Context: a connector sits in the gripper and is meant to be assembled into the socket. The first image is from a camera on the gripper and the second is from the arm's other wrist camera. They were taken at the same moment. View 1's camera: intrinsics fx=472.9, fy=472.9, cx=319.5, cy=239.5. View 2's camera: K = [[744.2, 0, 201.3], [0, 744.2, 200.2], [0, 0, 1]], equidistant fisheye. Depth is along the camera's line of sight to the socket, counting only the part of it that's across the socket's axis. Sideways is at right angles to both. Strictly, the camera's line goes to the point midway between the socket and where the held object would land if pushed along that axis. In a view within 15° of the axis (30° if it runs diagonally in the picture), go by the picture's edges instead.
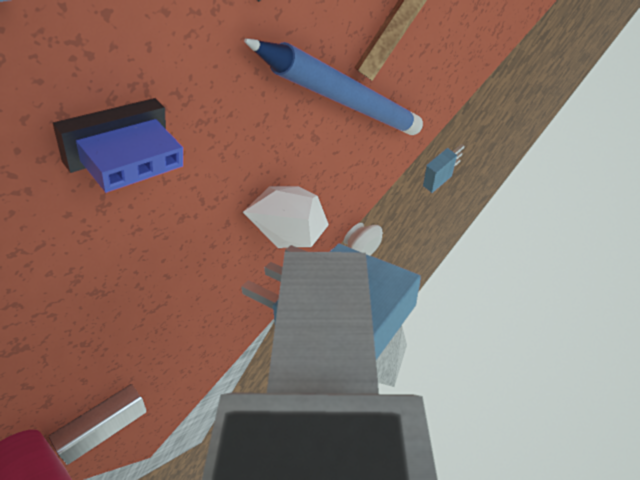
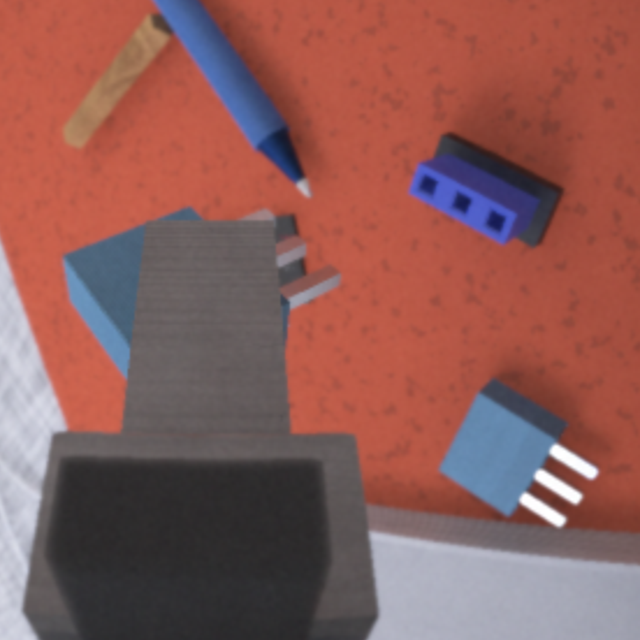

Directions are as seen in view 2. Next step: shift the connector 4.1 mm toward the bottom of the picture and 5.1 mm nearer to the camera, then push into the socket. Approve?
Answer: No. Swing the connector's tail end 2 degrees toward the top of the picture and 21 degrees nearer to the camera, pivoting on its tip. Then make that move, and guide it straight in.
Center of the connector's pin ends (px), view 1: [267, 268]
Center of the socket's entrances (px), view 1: [145, 169]
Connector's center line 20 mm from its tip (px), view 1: [338, 300]
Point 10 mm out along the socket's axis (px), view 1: [164, 191]
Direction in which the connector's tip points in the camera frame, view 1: [-0.83, -0.33, 0.46]
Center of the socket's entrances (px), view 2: [461, 203]
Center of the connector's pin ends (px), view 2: [301, 245]
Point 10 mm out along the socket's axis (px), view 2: [439, 213]
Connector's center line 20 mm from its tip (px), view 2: [188, 295]
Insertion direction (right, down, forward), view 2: [0.68, -0.18, 0.71]
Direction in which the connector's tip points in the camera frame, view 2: [0.85, -0.33, 0.42]
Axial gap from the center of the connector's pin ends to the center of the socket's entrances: 45.5 mm
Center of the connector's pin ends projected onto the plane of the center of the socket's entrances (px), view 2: [432, 193]
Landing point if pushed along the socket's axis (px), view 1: [166, 159]

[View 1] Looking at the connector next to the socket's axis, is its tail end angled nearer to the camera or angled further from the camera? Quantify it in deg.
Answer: 9 degrees nearer

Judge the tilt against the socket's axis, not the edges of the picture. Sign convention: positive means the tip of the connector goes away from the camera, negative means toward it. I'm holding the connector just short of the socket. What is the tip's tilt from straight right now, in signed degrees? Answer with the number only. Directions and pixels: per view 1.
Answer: 9
